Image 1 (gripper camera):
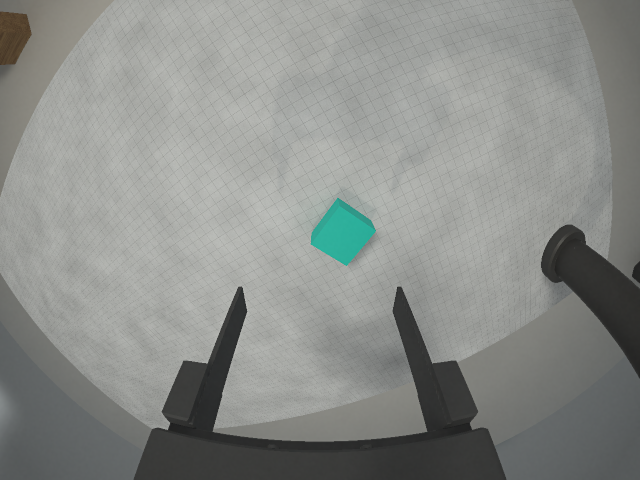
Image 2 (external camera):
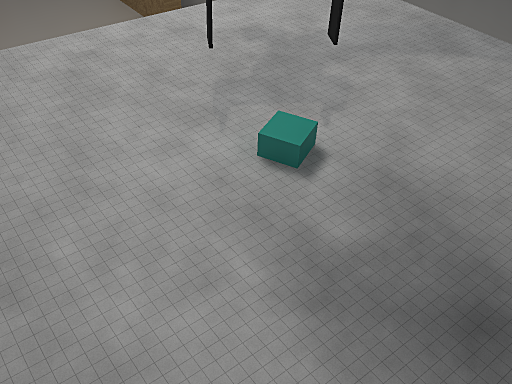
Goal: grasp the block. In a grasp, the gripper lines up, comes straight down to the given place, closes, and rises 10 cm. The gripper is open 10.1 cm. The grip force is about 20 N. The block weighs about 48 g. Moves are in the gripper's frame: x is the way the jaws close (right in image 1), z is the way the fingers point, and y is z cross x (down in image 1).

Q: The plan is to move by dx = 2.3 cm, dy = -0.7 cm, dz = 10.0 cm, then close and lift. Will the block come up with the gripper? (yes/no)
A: yes
